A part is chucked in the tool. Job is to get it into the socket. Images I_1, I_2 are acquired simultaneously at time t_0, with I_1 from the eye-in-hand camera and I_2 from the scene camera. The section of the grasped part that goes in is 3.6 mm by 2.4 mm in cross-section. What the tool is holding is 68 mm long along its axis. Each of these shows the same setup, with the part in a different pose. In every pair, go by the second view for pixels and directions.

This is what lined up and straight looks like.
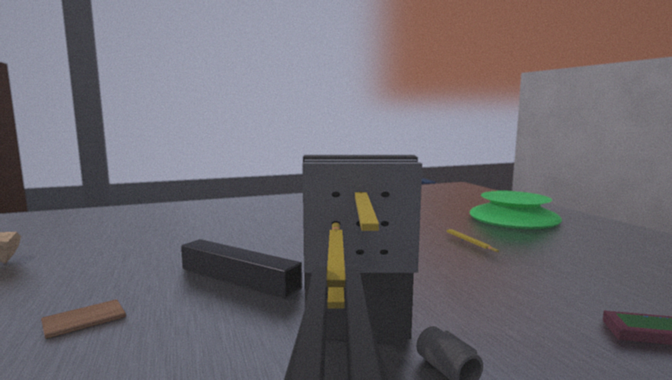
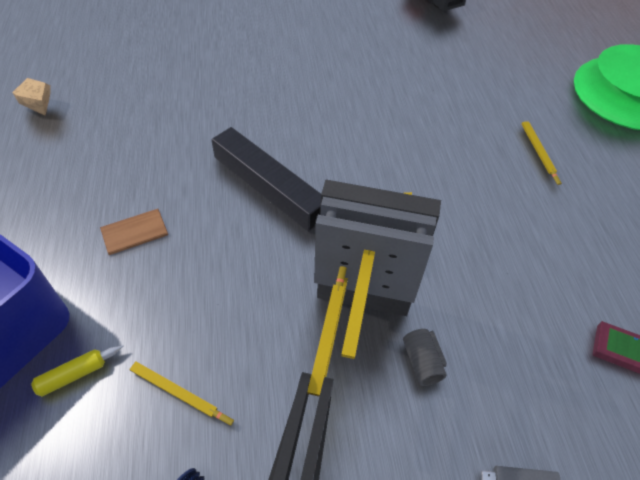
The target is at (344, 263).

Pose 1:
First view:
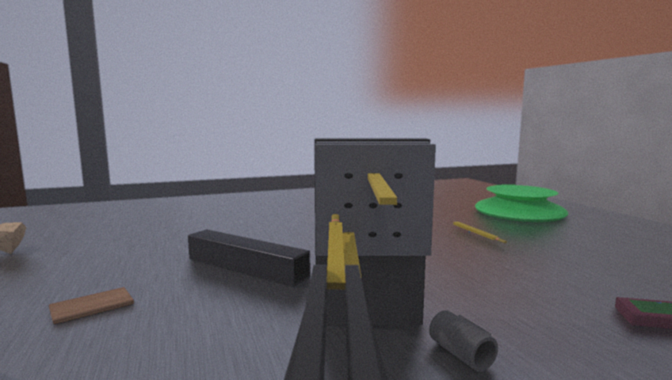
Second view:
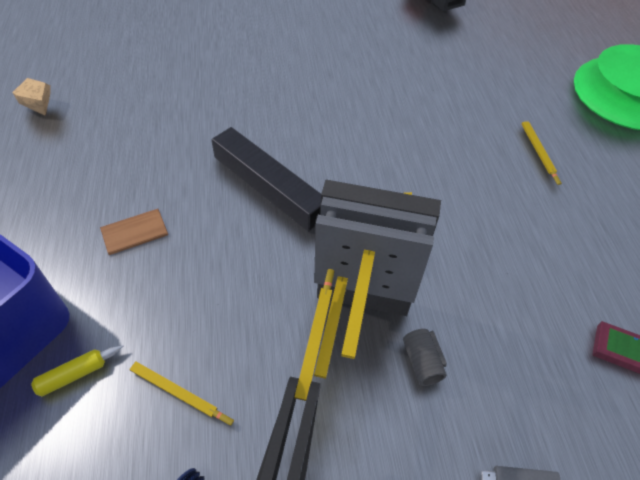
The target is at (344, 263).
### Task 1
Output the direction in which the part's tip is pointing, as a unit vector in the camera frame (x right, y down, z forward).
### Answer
[0.21, -0.83, 0.52]

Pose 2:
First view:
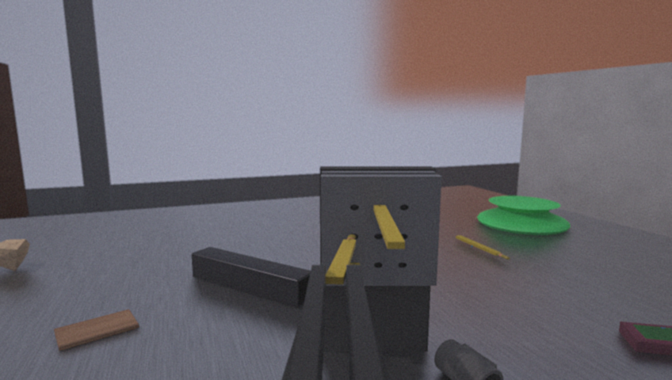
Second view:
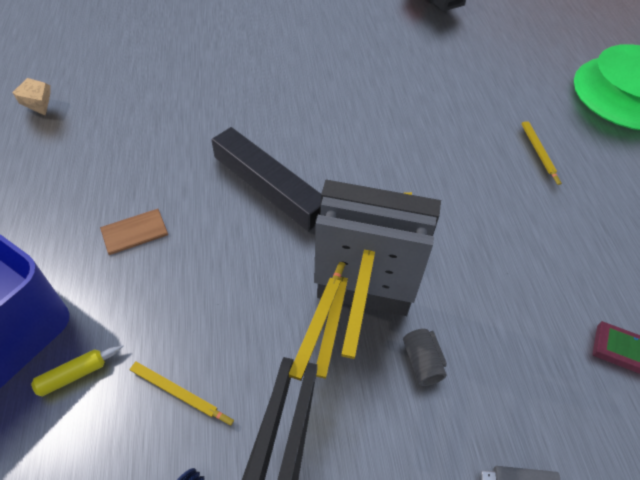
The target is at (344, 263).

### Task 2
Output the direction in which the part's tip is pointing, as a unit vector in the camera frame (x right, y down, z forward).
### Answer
[0.33, -0.70, 0.64]
